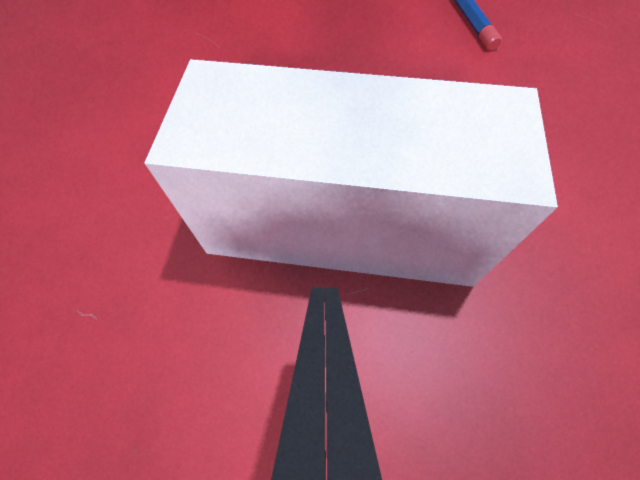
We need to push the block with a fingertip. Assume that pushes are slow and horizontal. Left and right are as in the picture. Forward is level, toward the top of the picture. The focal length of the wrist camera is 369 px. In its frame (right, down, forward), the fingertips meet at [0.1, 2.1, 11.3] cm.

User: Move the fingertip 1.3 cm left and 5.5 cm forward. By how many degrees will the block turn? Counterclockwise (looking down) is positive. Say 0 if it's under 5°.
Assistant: -19

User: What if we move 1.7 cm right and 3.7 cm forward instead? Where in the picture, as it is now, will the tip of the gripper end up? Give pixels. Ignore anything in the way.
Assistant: [373, 206]

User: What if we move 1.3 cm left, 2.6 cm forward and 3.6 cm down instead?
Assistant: [295, 273]

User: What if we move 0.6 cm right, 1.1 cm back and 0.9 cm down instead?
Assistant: [344, 350]
